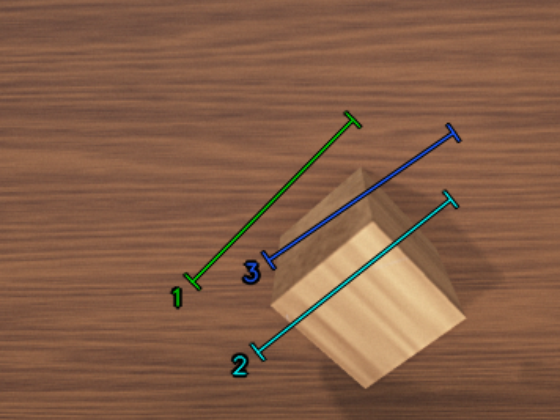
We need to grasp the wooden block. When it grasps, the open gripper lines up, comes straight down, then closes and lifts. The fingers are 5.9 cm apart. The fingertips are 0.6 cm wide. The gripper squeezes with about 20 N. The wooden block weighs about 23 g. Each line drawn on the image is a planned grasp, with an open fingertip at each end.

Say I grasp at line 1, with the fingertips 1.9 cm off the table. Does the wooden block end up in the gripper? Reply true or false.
false
